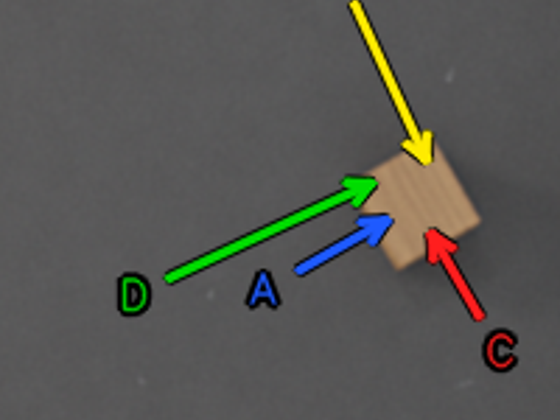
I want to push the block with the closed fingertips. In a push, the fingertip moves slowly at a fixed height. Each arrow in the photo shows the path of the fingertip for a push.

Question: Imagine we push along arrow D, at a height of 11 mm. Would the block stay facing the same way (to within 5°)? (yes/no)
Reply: no
